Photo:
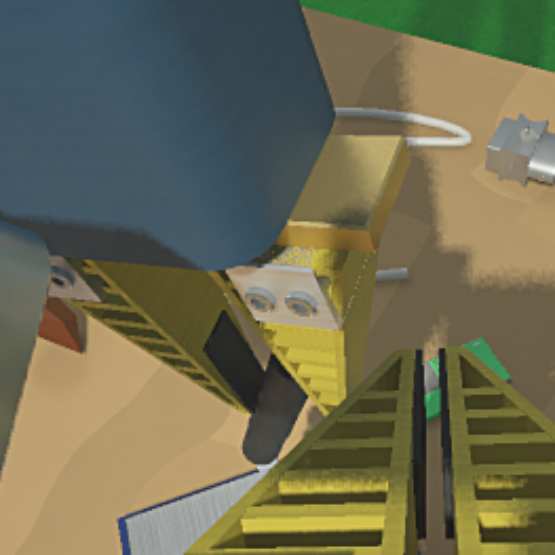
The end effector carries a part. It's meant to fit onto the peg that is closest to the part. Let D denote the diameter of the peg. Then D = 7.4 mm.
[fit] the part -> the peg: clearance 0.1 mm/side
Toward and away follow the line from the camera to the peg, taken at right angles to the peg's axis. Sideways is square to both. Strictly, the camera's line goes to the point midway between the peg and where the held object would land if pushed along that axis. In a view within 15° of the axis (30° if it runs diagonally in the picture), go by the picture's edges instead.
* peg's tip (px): x=265, y=459
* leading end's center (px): x=261, y=447
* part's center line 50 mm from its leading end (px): x=287, y=383
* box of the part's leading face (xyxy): [241, 429, 280, 465]
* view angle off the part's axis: 21°
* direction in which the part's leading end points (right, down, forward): [-0.28, 0.45, 0.85]
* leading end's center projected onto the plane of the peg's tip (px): x=271, y=467
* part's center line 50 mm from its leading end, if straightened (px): x=220, y=367
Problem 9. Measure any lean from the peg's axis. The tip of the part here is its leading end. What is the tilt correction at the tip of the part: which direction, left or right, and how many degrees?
Right, 15°
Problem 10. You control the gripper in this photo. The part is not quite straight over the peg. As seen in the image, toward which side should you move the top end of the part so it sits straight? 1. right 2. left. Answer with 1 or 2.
2
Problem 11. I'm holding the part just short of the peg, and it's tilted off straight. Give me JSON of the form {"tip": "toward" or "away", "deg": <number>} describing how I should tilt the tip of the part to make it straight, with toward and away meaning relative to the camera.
{"tip": "toward", "deg": 14}
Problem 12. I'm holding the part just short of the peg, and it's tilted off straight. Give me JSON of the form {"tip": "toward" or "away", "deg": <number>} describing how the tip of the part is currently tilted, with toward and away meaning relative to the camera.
{"tip": "away", "deg": 14}
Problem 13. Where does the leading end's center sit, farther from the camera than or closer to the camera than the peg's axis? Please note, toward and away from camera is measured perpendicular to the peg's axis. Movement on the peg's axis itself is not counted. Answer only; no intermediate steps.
closer
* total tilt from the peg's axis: 21°
